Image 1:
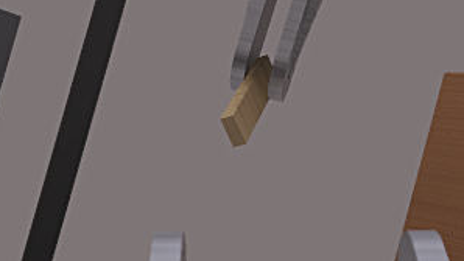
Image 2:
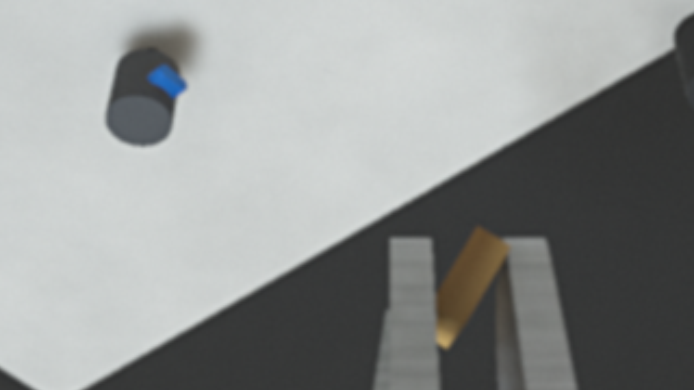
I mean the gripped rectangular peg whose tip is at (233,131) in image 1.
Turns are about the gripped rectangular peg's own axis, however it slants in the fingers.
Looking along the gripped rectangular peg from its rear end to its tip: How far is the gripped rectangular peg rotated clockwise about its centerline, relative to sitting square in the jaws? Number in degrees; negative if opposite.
32

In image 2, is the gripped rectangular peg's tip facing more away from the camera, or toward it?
Away
